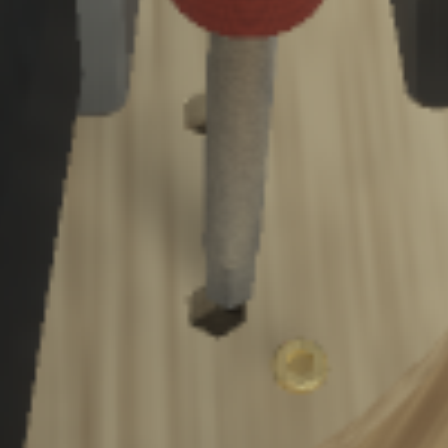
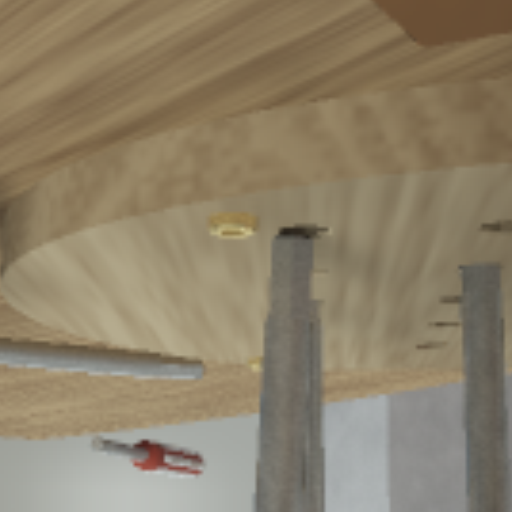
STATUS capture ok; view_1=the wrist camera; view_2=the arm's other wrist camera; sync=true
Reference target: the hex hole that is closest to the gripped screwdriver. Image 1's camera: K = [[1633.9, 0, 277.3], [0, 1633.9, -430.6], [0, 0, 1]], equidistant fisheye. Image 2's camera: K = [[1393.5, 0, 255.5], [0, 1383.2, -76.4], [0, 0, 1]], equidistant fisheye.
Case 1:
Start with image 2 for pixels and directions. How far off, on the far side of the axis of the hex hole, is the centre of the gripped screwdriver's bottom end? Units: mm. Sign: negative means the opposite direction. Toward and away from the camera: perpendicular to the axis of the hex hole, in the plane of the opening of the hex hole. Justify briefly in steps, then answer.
Image 2: tip at [292, 238], hex hole at [304, 231]
Image 1: tip at [228, 286], hex hole at [216, 308]
Let g be the gap along the axis, d the offset away from image 2's camera, and s the offset to the right in image 2
s ≈ -1.3 mm
In image 2 it looks 0.8 mm out along the axis: 0.97 g + 0.23 d = 0.8
In image 1 it looks 2.2 mm out along the axis: 0.42 g + 0.91 d + 0.04 s = 2.2
Solving: g = 0.3 mm, d = 2.4 mm
Answer: 2.4
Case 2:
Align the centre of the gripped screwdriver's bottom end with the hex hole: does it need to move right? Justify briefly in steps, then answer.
Tip at [292, 238], hex hole at [304, 231]
Gap along the axis ≈ 0.3 mm
Pushed straight in, it lands at [292, 236]
Its miss has a component of 11.3 px left
Scale that way ≈ 8.61 px/mm
Offset = 11.3 / 8.61 = 1.3 mm
Answer: Yes
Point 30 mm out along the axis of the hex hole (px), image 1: [203, 165]
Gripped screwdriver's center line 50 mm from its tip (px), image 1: [244, 9]
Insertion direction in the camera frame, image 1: [0.01, 0.77, 0.64]
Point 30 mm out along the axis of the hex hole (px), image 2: [306, 489]
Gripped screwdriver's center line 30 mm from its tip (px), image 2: [279, 492]
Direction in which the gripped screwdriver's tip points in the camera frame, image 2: [0.05, -0.90, 0.43]
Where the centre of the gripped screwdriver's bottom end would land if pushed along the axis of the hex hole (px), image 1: [228, 287]
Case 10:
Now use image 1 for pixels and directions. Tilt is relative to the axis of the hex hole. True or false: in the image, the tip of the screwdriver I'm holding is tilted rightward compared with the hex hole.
False
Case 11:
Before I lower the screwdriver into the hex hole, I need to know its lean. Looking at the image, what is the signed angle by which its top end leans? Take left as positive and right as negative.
-3°
